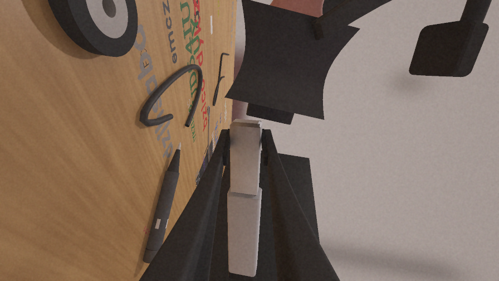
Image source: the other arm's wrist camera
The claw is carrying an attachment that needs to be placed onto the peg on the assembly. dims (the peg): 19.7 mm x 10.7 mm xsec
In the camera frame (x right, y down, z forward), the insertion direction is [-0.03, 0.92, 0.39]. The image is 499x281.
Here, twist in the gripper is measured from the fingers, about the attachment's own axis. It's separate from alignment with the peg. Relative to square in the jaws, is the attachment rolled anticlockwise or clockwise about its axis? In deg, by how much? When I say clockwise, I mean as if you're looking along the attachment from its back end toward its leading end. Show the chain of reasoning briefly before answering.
Across its leading end, its midline runs from x=246, y=111 to x=288, y=120
Square in the fingers, that would run from x=248, y=114 to x=285, y=117
So it's rolled about 25° clockwise
Final answer: clockwise, 25°
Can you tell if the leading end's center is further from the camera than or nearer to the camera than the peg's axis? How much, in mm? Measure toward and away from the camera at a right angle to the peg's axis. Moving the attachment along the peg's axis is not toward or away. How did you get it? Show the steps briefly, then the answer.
Leading end at x=267, y=115, peg at x=246, y=121
Gap along the axis ≈ 4.4 mm
Pushed straight on, it lands at x=267, y=122
Its miss has a component of 0.5 px nearer to the camera
Scale that way ≈ 0.48 px/mm
Offset = 0.5 / 0.48 = 1.0 mm
Final answer: nearer, 1.0 mm
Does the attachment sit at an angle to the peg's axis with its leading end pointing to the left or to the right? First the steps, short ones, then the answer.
Leading end at x=267, y=115
50 mm back along its center line: x=291, y=25
If it were straight, that would be at x=273, y=23
The difference has a component of 18.1 px to the right
At about 1.92 px/mm, that's 18.1 / 1.92 = 9.4 mm
Its back end leans asin(9.4 / 50) = 11° that way, so its leading end points to the left
Final answer: left
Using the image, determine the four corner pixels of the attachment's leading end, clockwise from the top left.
x=247, y=107, x=286, y=116, x=291, y=125, x=245, y=115
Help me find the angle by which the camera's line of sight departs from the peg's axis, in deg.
73°
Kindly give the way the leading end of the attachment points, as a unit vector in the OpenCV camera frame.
[-0.22, 0.89, 0.40]
